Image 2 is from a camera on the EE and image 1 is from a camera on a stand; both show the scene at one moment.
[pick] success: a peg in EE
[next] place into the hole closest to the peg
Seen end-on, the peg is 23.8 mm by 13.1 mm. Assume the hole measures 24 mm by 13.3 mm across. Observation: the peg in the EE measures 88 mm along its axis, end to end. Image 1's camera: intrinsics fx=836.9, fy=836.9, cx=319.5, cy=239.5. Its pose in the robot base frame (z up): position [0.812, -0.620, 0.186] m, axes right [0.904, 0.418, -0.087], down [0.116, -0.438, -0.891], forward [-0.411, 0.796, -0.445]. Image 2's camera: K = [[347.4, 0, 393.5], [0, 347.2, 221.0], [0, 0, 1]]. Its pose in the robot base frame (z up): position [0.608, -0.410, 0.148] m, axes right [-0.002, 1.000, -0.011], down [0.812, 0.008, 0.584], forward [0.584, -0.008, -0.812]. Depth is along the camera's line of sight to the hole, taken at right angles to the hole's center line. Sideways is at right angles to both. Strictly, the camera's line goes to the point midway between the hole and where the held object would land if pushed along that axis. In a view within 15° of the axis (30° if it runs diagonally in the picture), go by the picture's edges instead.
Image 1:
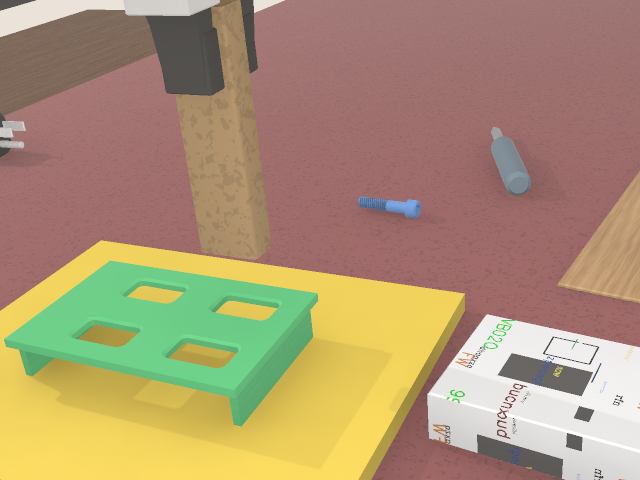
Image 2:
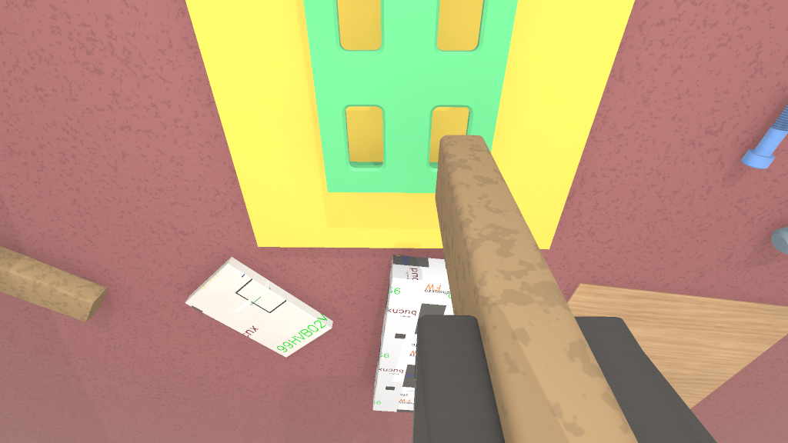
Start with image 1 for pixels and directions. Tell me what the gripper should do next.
It's lined up and straight, so slide it straight in.

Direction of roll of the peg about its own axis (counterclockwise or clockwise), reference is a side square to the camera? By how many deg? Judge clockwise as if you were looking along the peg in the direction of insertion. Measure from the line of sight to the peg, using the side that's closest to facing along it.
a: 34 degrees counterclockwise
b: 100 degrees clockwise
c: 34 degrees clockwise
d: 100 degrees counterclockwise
c
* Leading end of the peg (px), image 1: [236, 248]
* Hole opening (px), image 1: [245, 305]
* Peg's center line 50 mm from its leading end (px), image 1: [217, 116]
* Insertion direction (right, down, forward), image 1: [0.09, 0.89, 0.44]
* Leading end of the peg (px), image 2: [458, 171]
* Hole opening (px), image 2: [448, 140]
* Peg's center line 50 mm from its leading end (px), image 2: [493, 290]
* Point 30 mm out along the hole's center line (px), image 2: [460, 179]
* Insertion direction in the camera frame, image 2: [0.01, -0.58, 0.81]
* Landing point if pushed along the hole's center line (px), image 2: [448, 140]
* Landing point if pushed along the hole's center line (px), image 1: [245, 305]

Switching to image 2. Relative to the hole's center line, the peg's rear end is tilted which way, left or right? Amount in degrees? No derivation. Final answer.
0 degrees

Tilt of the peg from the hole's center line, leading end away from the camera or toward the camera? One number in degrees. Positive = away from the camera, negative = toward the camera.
0
